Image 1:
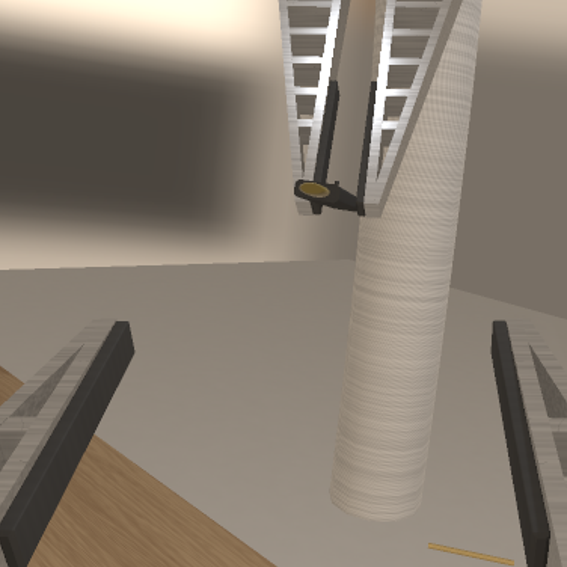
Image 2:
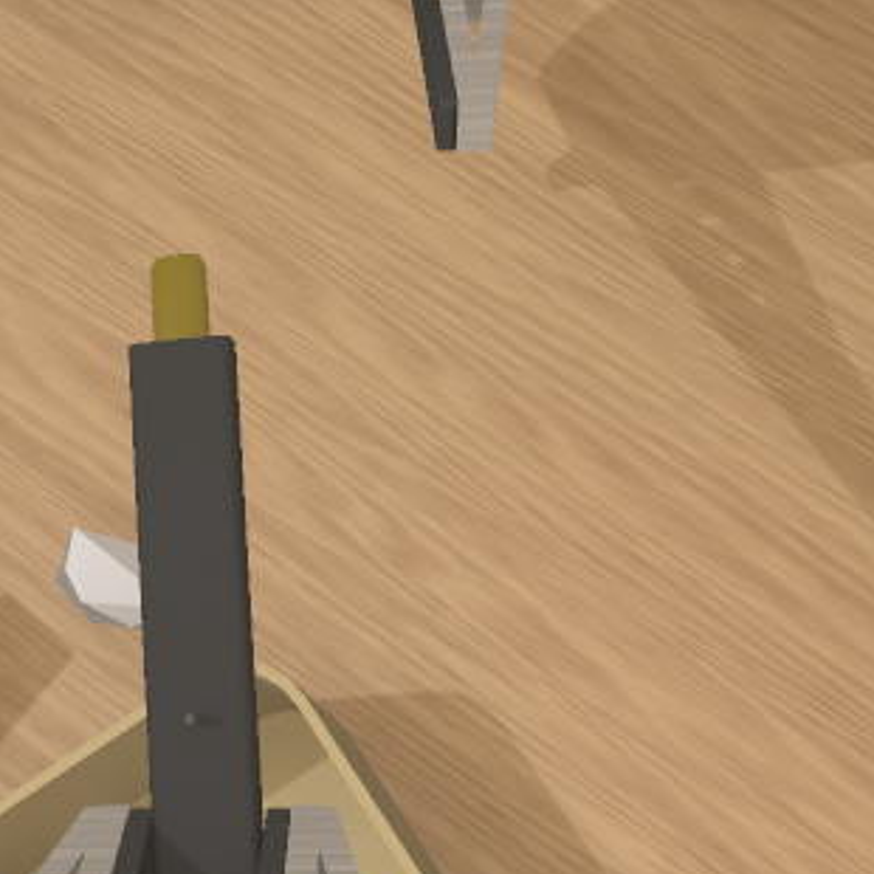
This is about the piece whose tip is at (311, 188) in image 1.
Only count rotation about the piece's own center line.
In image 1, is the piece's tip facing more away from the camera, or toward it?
toward
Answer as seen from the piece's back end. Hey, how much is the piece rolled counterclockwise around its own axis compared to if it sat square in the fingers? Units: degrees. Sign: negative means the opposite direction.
7
